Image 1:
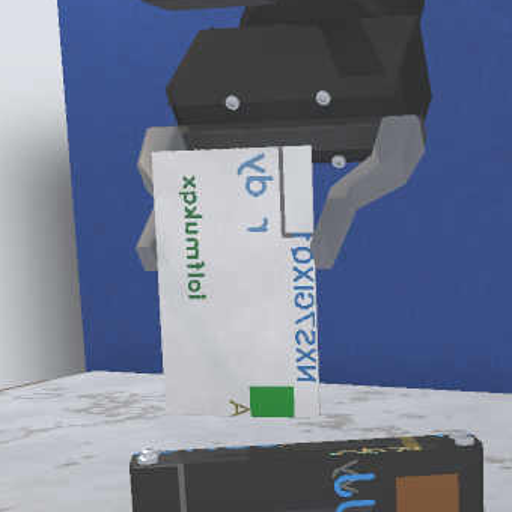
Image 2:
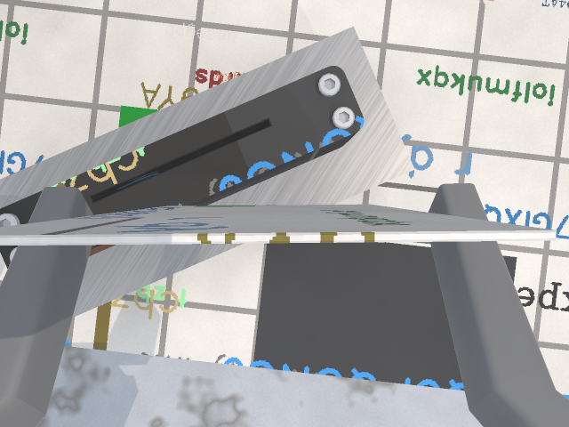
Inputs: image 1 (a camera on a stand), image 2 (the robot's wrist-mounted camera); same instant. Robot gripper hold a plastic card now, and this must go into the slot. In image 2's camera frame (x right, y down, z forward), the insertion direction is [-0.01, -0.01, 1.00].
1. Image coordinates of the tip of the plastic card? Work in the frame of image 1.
(241, 416)
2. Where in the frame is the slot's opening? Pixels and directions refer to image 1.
(301, 451)
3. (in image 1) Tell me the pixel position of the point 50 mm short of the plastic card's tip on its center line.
(235, 263)
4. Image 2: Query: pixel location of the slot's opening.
(180, 160)
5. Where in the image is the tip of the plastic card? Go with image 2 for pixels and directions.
(268, 206)
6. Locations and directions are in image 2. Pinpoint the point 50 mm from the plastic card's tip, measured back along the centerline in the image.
(261, 216)
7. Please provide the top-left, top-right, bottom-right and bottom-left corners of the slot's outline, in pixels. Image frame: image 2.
(91, 195), (266, 119), (269, 125), (94, 201)
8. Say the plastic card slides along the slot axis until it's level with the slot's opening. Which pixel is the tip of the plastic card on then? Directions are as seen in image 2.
(269, 206)
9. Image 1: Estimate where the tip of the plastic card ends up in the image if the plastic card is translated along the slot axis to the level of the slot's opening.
(242, 440)
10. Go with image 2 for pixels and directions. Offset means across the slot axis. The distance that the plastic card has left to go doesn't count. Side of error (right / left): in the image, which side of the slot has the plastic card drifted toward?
Right
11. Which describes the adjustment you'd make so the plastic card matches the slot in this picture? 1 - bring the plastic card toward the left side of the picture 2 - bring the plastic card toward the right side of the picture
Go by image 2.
1
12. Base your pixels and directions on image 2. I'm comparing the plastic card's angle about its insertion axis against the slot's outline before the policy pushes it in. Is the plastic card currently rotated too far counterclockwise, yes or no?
No.
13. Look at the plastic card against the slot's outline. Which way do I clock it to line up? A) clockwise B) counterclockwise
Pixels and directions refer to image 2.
B
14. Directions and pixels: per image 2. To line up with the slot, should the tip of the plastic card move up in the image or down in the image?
up
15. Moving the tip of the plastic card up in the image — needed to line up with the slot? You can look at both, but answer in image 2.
yes
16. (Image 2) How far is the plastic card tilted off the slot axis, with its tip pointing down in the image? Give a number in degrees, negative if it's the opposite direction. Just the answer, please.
-2
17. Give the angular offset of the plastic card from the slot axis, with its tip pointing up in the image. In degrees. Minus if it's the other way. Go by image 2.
+2
